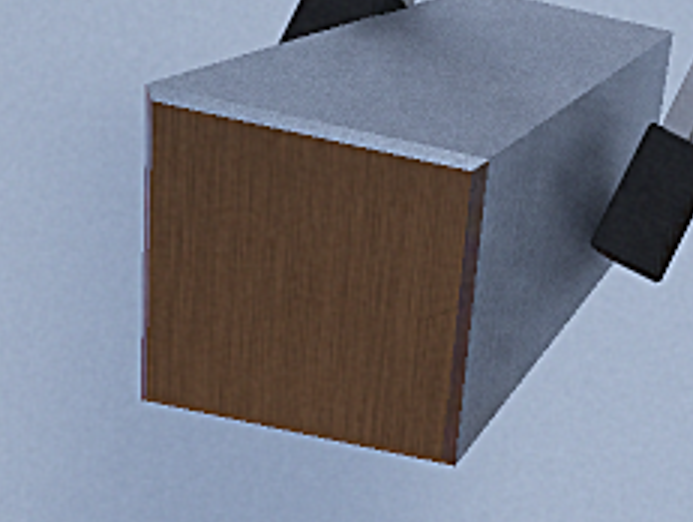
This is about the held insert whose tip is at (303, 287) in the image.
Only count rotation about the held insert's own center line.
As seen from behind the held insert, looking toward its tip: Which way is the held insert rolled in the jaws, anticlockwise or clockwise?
clockwise
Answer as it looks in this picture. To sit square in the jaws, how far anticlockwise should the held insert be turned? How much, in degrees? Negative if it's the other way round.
-15
